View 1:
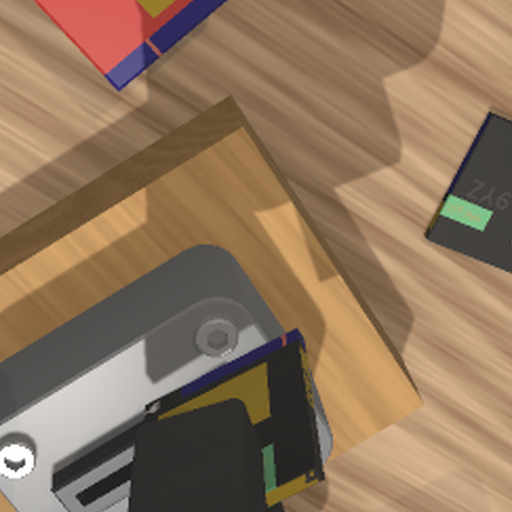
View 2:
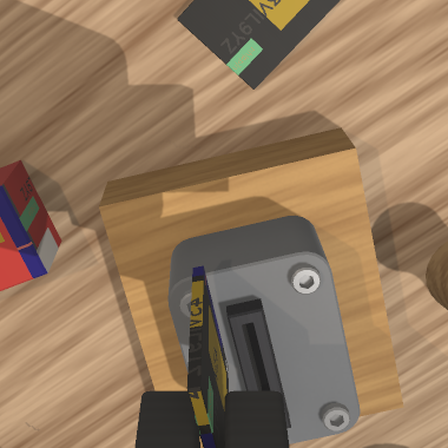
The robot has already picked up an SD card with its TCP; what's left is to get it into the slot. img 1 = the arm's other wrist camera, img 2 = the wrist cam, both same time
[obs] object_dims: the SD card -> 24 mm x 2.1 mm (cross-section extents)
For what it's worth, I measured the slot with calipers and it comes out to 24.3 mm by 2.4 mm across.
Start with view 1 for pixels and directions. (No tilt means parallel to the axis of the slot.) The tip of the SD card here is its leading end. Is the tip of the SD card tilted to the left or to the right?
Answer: The tip is tilted to the right.
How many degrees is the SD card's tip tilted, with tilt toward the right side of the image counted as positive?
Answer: 5.4°
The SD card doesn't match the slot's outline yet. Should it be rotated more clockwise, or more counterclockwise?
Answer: It should be rotated more counterclockwise.
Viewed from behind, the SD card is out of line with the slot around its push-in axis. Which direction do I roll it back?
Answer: Counterclockwise
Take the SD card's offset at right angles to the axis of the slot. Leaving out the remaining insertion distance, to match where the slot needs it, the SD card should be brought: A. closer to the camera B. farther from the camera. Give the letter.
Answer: B
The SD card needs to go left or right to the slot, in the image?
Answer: Left
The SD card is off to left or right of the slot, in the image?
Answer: Right
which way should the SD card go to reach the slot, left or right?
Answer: left
